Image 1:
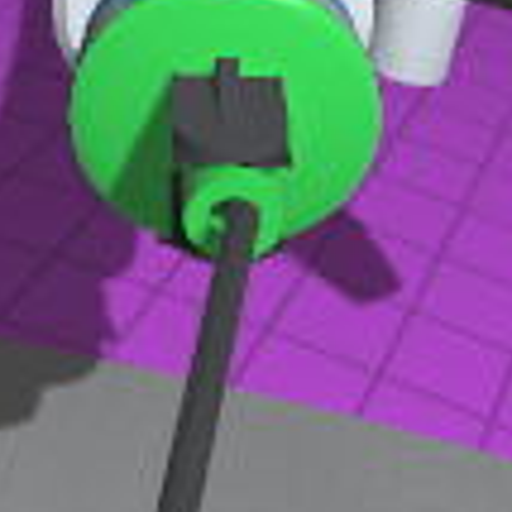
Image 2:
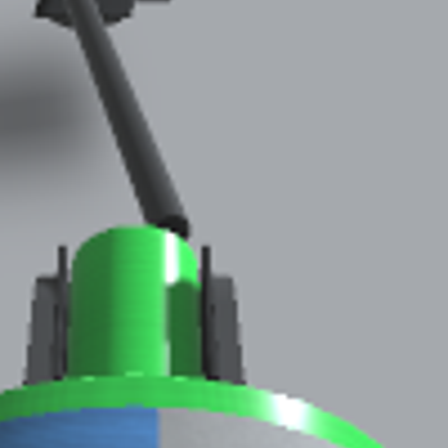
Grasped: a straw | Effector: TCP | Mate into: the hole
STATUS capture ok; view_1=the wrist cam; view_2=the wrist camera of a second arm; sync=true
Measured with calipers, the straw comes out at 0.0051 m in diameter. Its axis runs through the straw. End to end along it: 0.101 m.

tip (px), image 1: [244, 213]
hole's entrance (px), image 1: [234, 220]
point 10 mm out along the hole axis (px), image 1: [236, 254]
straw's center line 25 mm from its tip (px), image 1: [218, 330]
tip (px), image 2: [170, 232]
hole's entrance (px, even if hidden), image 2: [134, 270]
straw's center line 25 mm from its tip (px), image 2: [131, 132]
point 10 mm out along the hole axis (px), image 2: [134, 211]
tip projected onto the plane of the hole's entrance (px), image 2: [171, 263]
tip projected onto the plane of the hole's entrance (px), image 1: [242, 196]
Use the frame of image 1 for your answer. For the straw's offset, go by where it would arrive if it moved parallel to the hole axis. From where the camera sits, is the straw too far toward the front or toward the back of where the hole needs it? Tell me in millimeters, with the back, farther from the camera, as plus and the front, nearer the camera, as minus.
-4.3 mm
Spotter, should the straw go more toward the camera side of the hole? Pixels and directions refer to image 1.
No
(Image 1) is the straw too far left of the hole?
no
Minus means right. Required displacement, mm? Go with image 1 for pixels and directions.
1.6 mm
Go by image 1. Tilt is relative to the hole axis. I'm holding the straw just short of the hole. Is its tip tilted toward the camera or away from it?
Toward the camera.
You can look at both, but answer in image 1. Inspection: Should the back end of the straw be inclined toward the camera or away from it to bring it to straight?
The back end should be inclined 10° toward the camera.
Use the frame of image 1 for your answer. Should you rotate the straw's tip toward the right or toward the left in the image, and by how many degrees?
Toward the left, 11°
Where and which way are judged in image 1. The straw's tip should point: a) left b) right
a
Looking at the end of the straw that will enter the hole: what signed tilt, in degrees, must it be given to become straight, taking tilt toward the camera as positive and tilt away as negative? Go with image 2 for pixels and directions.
-10°
